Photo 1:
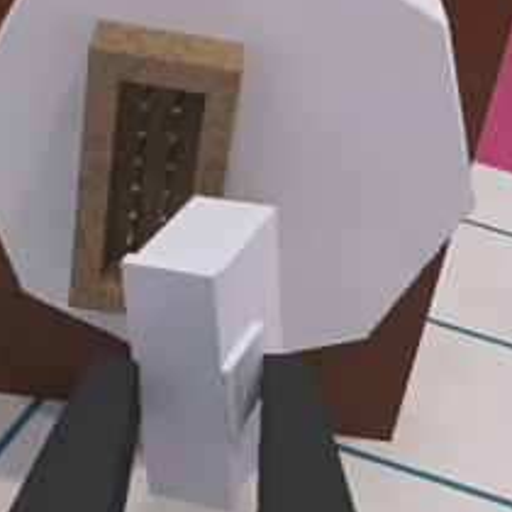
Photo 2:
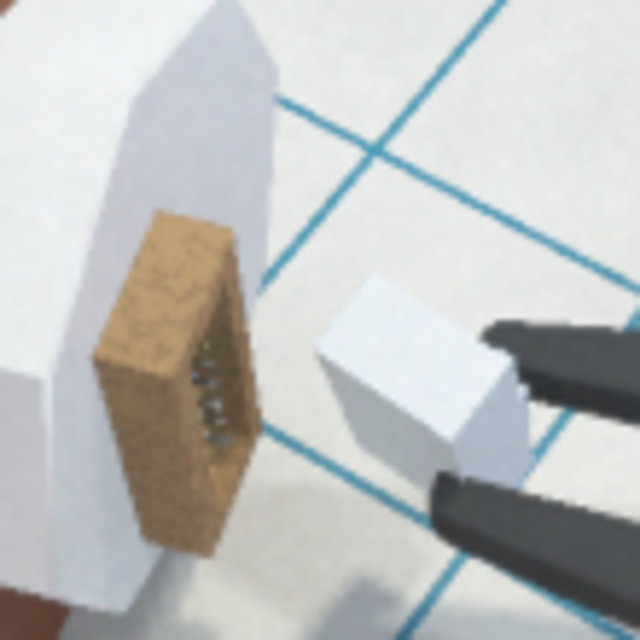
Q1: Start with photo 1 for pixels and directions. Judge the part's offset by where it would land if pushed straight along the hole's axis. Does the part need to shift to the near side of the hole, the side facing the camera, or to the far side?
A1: near
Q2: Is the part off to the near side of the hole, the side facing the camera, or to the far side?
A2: far
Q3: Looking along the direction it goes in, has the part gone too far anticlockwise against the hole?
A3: Yes
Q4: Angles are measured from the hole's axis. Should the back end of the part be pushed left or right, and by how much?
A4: Right, 21°
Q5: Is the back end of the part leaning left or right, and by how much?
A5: Left, 21°
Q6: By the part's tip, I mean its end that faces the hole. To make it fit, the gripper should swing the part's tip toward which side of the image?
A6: Left
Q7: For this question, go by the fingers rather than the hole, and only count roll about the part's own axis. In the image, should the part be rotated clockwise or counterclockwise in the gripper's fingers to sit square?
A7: clockwise
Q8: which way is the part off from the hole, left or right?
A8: right
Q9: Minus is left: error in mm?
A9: 14.3 mm
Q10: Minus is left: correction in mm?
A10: -14.3 mm
